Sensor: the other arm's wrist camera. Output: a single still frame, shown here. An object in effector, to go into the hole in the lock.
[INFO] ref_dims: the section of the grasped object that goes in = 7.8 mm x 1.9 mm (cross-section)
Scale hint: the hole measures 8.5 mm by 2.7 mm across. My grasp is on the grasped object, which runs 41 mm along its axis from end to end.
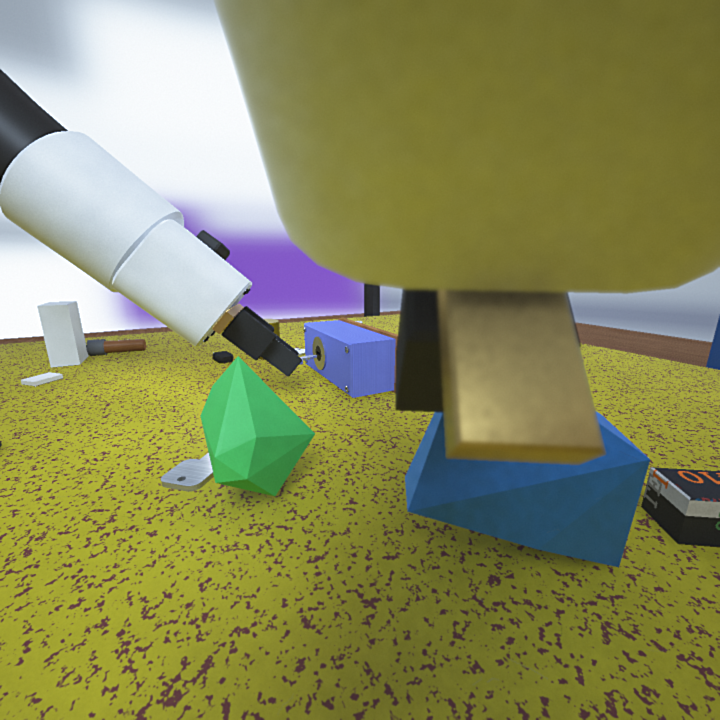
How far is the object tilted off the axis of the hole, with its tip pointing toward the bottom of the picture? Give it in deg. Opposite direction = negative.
-4
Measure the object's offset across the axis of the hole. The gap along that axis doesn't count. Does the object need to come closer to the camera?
No.
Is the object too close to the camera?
Yes.
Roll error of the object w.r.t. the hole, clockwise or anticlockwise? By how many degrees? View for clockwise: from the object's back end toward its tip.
Unclear from this view: somewhere between 38 degrees clockwise and 14 degrees anticlockwise. I'd look again from closer, or from another side.
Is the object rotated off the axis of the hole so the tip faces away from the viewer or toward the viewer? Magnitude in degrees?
Hard to tell from this view: somewhere between 3 degrees toward and 26 degrees away. A closer look or another angle would help.
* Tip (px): [316, 356]
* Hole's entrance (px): [318, 353]
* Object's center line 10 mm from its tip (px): [306, 357]
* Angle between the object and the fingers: 52 degrees
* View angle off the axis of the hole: 70 degrees
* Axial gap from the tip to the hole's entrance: 6.4 mm
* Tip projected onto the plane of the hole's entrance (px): [323, 355]
